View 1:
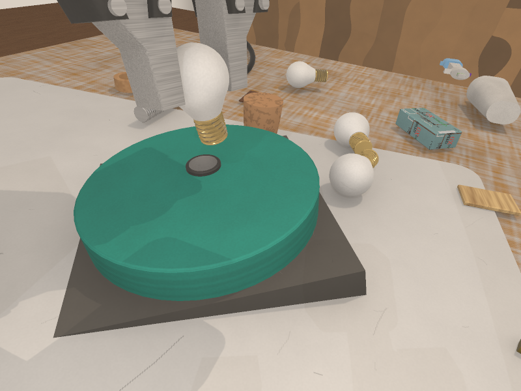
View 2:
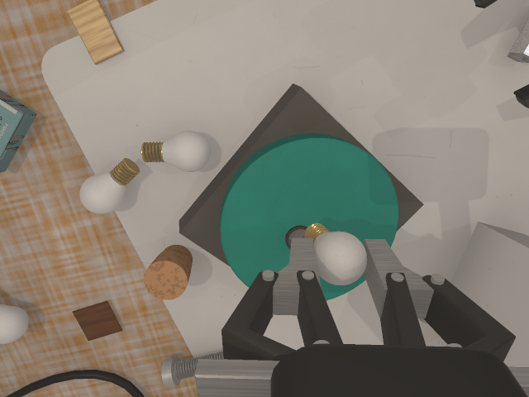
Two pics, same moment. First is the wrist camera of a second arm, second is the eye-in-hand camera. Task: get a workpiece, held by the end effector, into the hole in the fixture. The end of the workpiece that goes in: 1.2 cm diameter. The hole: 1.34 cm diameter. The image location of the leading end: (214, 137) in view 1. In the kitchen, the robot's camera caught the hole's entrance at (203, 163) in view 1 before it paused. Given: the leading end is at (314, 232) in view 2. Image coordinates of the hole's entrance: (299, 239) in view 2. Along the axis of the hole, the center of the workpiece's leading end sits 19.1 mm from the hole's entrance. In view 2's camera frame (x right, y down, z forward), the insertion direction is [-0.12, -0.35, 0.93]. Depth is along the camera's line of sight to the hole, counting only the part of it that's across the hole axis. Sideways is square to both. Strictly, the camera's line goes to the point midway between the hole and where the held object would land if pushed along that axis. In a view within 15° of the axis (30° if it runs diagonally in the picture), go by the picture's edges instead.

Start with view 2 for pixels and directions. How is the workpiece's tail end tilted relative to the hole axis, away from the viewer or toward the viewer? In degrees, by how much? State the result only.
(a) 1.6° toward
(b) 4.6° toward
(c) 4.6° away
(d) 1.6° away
c
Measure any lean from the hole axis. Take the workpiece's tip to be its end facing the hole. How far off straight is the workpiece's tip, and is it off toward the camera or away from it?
4.6°, toward the camera
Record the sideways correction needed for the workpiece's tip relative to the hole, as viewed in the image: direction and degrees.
Right, 8.8°
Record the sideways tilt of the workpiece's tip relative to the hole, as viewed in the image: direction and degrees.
Left, 8.8°
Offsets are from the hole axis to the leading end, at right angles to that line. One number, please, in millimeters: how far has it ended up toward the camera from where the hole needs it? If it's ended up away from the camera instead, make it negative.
+10.6 mm
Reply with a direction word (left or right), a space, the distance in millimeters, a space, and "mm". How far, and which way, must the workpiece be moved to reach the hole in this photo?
left 8.9 mm
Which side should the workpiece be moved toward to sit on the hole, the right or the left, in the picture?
left
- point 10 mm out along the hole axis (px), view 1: (199, 144)
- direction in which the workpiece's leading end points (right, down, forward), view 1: [0.15, 0.70, 0.70]
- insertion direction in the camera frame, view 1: [0.05, 0.80, 0.60]
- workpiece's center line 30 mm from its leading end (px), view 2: (343, 262)
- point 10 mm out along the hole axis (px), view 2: (303, 247)
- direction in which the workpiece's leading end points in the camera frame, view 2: [-0.29, -0.33, 0.90]
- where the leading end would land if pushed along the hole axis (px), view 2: (305, 218)
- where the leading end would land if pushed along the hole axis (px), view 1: (219, 175)
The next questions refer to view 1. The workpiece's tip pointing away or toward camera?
away
